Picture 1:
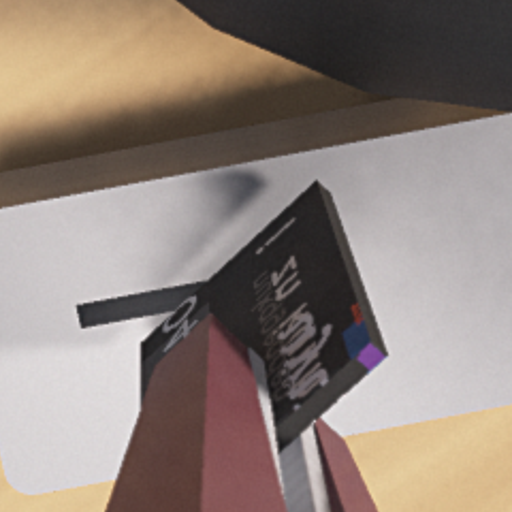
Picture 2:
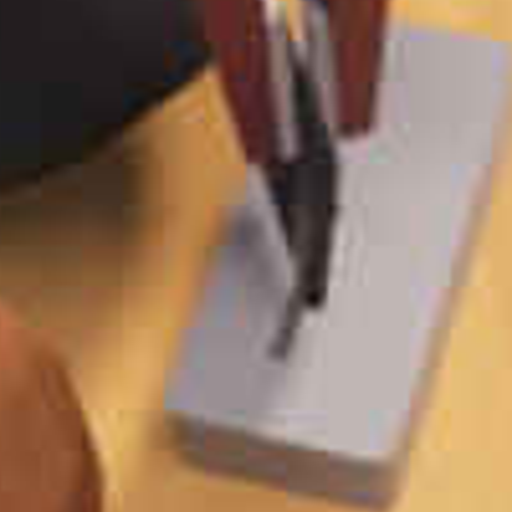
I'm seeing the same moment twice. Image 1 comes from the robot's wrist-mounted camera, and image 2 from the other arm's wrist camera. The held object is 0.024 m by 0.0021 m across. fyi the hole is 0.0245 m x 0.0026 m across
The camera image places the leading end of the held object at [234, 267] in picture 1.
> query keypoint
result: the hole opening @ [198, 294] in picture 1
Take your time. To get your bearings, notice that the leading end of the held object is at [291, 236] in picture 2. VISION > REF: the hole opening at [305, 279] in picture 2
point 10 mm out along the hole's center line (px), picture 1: [195, 332]
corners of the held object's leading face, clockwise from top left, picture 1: [140, 341], [316, 178], [331, 192], [155, 354]
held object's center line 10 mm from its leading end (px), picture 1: [242, 315]
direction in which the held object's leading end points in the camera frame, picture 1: [-0.11, -0.28, 0.95]
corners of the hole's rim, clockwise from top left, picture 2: [323, 202], [342, 206], [286, 361], [267, 357]
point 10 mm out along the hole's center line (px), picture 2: [299, 238]
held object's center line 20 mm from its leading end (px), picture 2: [298, 145]
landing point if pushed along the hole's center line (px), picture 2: [293, 248]
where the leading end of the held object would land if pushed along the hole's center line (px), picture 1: [234, 258]
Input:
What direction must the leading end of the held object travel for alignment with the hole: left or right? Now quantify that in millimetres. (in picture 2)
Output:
1.0 mm right
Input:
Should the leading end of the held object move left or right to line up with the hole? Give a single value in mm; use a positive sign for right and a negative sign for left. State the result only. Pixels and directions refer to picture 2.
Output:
+1.0
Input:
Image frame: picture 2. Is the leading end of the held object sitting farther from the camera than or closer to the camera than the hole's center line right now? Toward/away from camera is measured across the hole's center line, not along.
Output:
farther
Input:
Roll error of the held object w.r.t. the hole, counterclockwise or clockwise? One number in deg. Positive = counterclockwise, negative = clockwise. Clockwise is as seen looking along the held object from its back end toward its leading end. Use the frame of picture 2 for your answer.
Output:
+34
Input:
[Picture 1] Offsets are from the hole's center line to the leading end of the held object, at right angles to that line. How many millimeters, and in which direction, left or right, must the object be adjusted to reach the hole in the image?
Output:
3.5 mm, left
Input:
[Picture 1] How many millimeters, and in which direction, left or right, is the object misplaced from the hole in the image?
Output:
3.5 mm, right
